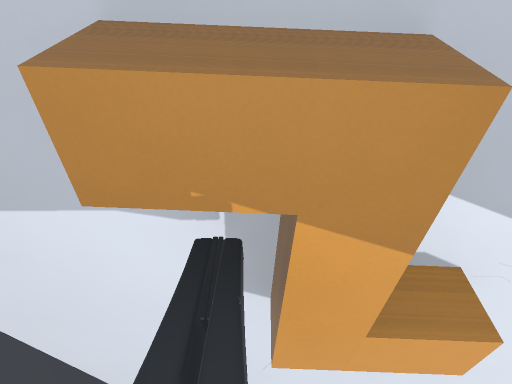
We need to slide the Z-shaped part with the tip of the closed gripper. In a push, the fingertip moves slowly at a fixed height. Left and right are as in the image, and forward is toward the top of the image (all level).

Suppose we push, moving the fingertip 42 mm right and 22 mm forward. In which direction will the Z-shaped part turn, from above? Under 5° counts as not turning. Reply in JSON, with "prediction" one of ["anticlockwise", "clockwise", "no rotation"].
{"prediction": "clockwise"}
